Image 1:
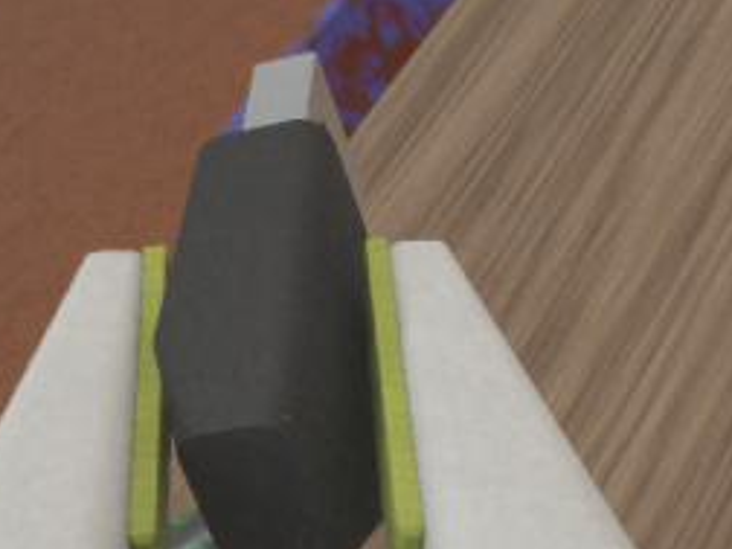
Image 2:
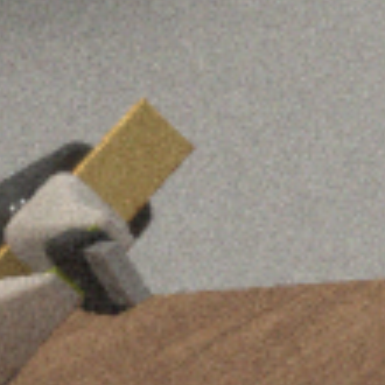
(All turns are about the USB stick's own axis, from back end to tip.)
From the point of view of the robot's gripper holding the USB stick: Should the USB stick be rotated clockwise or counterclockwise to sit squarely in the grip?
clockwise

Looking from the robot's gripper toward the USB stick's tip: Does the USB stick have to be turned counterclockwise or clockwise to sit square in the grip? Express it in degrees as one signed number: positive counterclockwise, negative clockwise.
-16
